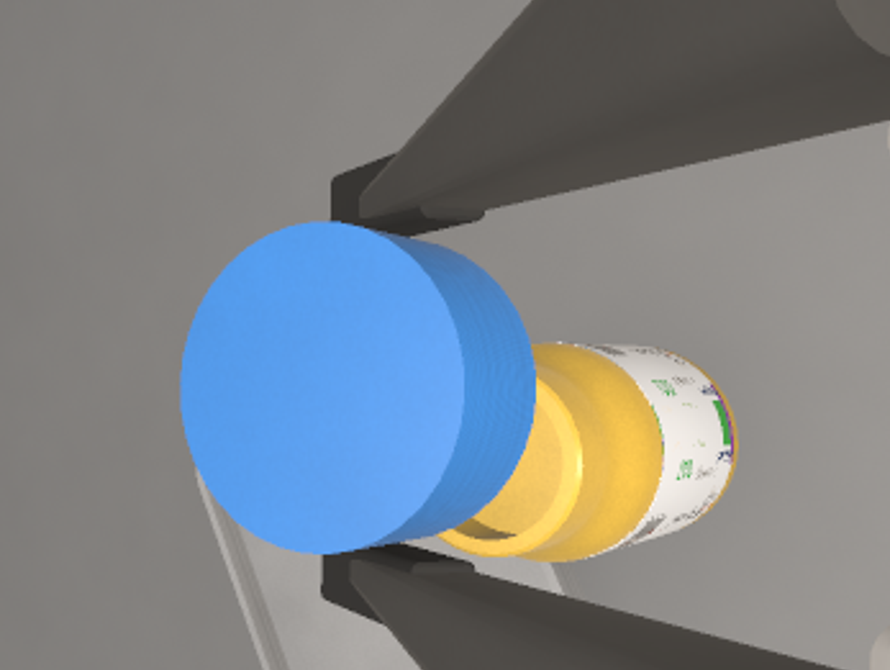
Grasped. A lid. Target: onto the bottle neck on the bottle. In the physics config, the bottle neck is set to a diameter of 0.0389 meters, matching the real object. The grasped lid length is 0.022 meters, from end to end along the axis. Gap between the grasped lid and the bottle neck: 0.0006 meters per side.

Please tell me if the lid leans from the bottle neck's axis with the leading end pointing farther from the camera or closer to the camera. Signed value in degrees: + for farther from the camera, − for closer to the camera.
2
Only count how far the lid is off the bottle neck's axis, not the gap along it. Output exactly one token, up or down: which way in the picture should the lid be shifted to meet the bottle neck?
down
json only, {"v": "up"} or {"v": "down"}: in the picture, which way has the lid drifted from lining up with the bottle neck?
{"v": "up"}
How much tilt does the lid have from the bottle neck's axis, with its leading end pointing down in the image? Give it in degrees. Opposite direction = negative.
1
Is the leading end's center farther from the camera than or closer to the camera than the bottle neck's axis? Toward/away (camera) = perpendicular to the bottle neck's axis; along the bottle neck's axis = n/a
Closer
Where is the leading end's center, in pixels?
x=390, y=389
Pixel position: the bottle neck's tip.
x=484, y=460
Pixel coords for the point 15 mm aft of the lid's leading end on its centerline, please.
x=337, y=388
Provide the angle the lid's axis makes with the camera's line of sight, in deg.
29
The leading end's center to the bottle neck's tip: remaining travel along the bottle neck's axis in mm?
64.2 mm
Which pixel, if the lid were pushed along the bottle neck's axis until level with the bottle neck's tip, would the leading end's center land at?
x=567, y=385
